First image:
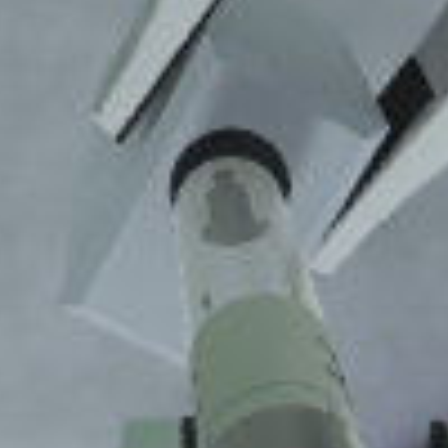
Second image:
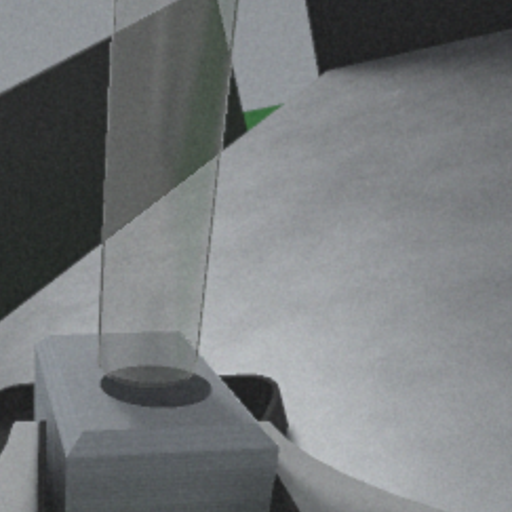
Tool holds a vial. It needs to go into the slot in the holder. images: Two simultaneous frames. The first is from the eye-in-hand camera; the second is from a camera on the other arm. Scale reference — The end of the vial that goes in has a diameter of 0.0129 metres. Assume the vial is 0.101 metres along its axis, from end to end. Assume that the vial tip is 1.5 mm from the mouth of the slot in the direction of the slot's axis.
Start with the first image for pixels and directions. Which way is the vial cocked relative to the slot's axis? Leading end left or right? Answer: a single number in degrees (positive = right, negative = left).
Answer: -1
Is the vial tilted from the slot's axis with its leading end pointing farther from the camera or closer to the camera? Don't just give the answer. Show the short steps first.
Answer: If it were straight, the vial would be seen about 18° from end-on
It's seen about 16° from end-on
Its back end leans 18 - 16 = 2° closer to the camera, so its leading end points farther from the camera
Final answer: farther
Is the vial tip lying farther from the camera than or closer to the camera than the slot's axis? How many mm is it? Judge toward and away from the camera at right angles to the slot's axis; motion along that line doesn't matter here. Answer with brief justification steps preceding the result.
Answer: The first image: leading end at x=229, y=209, slot at x=229, y=187
The second image: leading end at x=146, y=369, slot at x=155, y=385
Let g be the gap along the axis, d the offset away from the first image's camera, and s the offset to the right in the first image
s ≈ -0.4 mm
In the first image it looks 2.4 mm out along the axis: 0.3 g + 0.95 d = 2.4
In the second image it looks 2.0 mm out along the axis: 0.93 g + 0.23 d - 0.29 s = 2.0
Solving: g = 1.5 mm, d = 2.0 mm
Final answer: farther, 2.0 mm
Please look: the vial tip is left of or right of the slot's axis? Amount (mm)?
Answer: left, 0.4 mm
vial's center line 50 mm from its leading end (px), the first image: x=261, y=362
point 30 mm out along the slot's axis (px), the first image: x=242, y=277
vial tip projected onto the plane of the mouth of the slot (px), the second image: x=145, y=380
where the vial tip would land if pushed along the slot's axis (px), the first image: x=228, y=205
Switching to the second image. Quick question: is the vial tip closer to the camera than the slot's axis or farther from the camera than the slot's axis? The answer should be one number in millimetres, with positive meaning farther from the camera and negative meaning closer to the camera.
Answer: 1.6
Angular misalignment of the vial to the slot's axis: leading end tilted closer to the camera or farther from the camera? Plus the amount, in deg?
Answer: farther, 2°
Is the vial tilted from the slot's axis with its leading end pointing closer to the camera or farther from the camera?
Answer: farther
